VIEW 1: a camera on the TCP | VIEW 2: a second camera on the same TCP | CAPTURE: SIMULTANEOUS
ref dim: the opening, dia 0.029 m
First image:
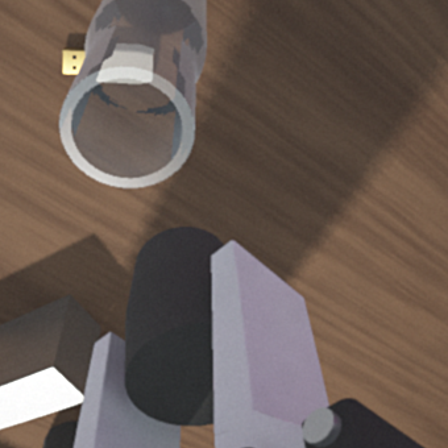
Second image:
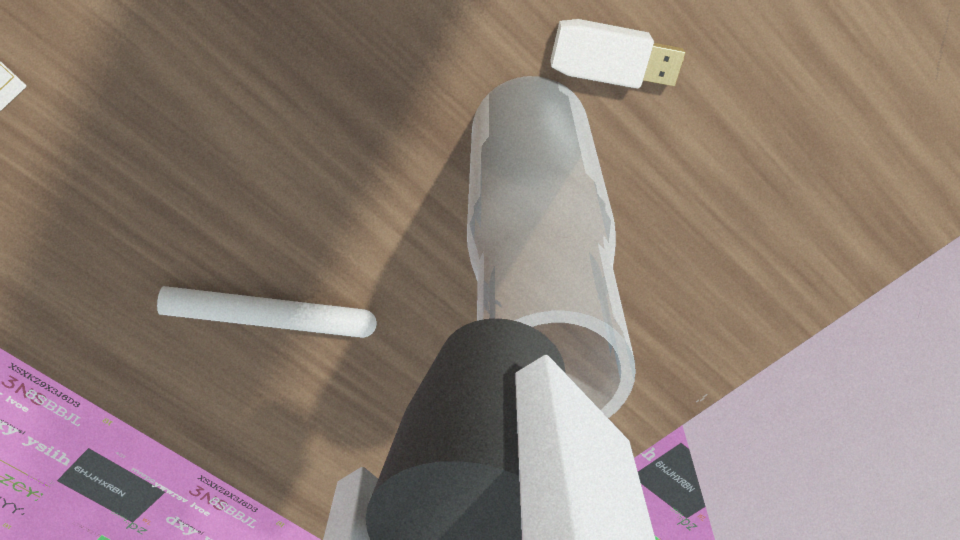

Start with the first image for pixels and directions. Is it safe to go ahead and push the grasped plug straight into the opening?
Not yet. Tilt the grasped plug's tail end 7° left and 3° to the far side, pivoting on its leading end. Move the grasped plug 17.8 mm left and 19.8 mm to the near side. Then guide it straight in.
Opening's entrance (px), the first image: (126, 130)
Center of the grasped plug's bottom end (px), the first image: (182, 265)
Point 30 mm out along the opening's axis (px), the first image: (111, 194)
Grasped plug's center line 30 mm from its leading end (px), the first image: (198, 354)
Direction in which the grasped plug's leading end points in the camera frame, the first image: [-0.12, -0.49, 0.86]
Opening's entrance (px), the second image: (555, 376)
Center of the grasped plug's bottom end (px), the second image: (501, 369)
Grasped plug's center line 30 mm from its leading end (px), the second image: (476, 500)
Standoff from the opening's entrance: 27.2 mm
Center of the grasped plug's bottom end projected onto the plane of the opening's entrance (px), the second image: (500, 285)
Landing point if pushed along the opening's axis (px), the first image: (185, 202)
